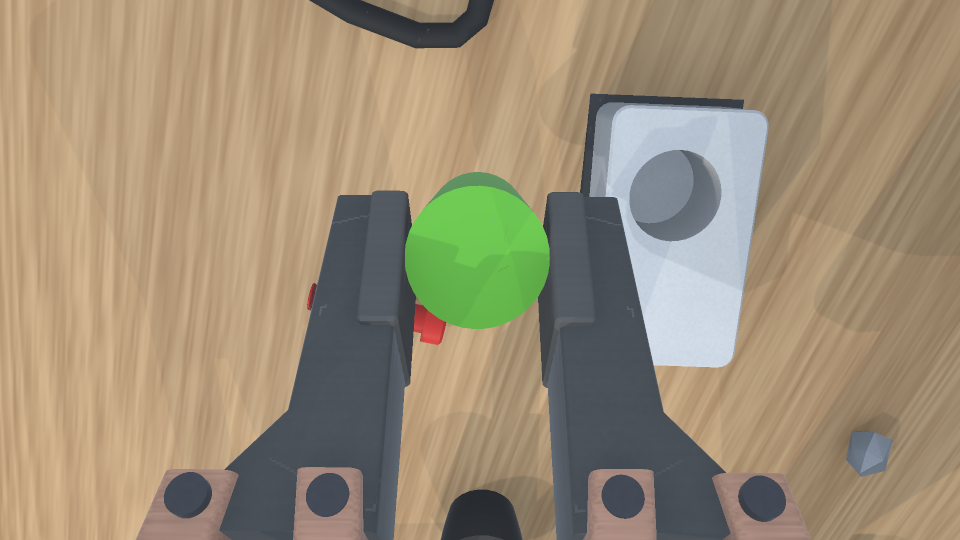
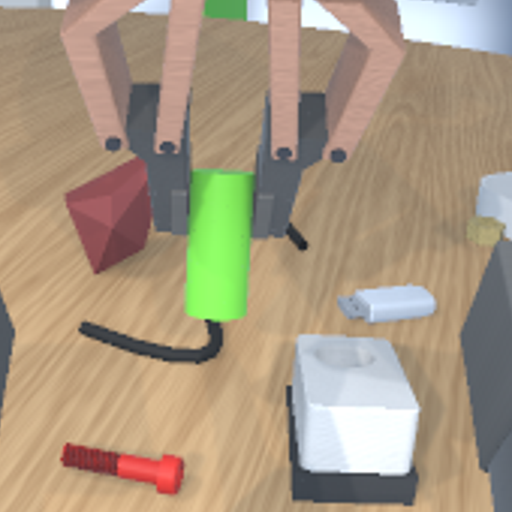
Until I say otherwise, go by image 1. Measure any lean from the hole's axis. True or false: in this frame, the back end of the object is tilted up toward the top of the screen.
True
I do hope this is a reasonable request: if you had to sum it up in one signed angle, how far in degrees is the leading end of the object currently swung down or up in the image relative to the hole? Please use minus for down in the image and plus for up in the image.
-5°
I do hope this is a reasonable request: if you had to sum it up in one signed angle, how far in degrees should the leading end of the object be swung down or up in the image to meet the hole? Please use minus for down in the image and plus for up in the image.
+5°
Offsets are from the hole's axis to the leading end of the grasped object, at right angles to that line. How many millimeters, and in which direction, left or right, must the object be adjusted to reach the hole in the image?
45 mm, right
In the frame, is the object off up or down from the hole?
down
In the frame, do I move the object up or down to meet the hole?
up
